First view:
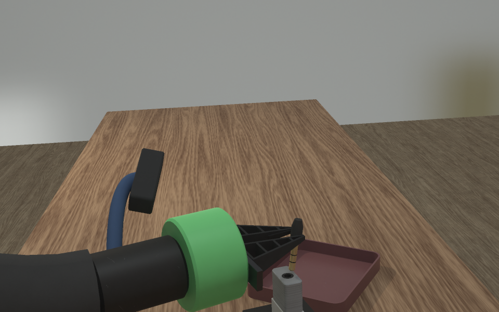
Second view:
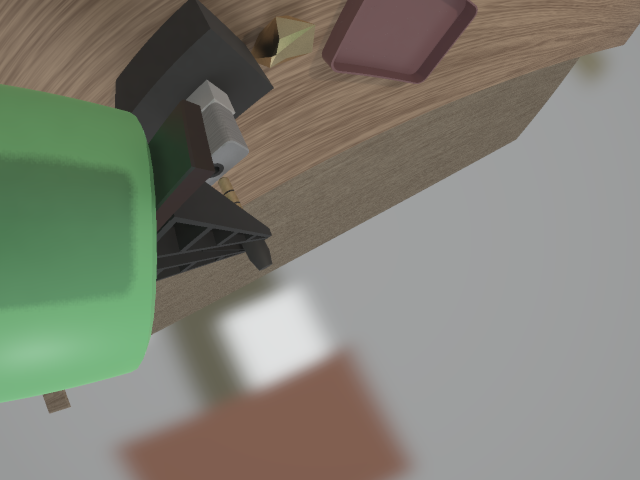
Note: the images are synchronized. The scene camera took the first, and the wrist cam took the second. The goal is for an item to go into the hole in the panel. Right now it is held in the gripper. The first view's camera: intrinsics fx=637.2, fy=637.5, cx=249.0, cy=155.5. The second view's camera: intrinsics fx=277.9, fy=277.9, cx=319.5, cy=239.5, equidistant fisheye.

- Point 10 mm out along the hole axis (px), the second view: [218, 184]

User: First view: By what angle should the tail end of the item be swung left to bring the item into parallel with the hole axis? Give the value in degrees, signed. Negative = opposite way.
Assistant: 8

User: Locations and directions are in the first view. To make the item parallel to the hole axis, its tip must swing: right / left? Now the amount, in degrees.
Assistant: Right, 8 deg
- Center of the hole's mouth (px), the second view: [213, 170]
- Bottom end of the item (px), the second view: [222, 179]
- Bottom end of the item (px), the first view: [291, 270]
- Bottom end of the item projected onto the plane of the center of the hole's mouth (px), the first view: [291, 274]
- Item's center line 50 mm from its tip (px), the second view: [262, 261]
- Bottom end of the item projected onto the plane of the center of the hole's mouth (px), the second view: [219, 172]
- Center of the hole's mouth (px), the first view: [287, 275]

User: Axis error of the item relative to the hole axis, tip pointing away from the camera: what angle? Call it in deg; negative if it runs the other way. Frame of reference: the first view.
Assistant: -2

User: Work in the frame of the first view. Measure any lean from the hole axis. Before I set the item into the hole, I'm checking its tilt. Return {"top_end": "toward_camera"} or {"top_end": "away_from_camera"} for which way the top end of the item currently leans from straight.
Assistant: {"top_end": "away_from_camera"}

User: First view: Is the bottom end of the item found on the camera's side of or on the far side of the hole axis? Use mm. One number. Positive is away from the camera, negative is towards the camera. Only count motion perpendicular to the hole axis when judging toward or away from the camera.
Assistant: 2.2
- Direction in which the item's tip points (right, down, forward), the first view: [-0.10, 0.96, 0.26]
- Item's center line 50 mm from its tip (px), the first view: [297, 222]

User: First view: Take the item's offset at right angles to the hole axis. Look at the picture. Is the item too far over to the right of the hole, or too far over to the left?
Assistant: right
